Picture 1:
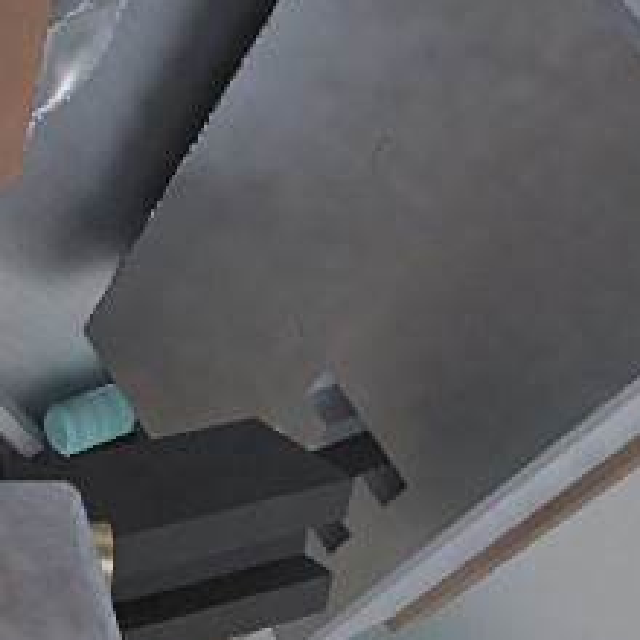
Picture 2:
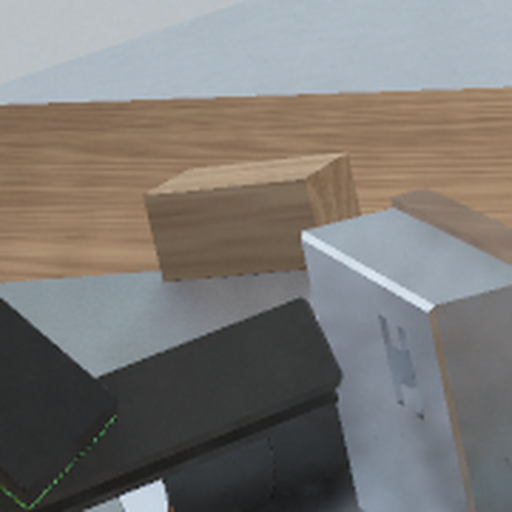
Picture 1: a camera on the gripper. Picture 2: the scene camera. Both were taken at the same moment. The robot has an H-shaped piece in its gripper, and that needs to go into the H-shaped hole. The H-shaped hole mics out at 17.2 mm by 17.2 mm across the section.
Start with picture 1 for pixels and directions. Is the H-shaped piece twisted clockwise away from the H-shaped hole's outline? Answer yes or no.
No
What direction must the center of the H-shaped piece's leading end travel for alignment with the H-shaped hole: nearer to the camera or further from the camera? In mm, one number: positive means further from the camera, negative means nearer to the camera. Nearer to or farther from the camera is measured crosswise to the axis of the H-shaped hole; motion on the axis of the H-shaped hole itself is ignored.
6
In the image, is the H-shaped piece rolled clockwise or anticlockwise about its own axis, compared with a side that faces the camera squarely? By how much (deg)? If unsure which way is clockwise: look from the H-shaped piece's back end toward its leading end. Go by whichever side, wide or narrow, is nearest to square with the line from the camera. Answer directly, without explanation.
Clockwise, 36.0°
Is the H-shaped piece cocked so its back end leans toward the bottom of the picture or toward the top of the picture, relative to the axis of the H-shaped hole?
Up
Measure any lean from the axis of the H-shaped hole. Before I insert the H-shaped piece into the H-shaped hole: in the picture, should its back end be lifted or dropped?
Dropped
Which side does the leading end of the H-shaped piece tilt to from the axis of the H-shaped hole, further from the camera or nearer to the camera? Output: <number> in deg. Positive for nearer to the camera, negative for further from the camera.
2.3
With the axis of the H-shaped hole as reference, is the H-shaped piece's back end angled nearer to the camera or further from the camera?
Further
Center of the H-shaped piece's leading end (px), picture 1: (296, 511)
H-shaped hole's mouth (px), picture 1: (328, 465)
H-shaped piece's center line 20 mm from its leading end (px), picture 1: (151, 548)
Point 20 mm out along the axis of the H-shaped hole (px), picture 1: (205, 513)
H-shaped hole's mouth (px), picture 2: (400, 366)
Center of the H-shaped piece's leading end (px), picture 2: (323, 352)
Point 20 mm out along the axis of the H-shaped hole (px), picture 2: (297, 394)
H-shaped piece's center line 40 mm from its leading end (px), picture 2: (120, 432)
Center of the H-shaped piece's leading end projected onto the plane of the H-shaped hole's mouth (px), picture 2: (387, 334)
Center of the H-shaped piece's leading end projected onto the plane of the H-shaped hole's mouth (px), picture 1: (373, 479)
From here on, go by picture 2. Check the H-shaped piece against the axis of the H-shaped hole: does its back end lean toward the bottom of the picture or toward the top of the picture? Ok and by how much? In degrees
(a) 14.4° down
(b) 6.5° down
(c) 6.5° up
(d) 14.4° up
b
